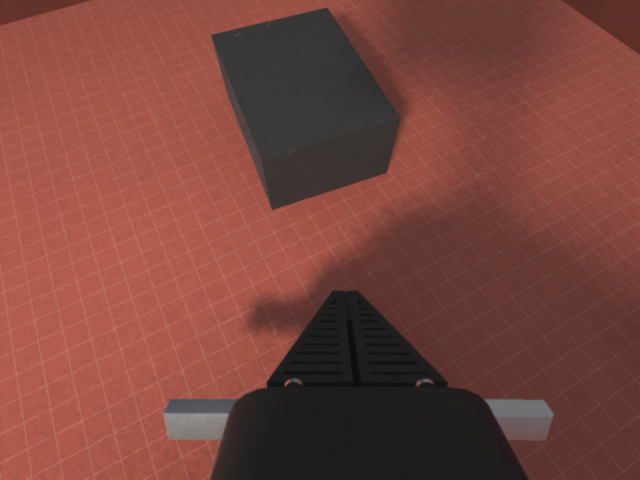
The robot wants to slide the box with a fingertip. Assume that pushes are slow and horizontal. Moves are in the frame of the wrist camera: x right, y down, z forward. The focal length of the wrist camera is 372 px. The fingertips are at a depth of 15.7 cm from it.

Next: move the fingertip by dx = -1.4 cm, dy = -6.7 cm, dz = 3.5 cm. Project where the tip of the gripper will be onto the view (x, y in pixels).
(314, 165)

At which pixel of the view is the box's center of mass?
(300, 105)

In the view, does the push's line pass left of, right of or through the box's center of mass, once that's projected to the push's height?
Through it

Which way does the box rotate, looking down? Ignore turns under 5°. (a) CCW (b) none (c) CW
b
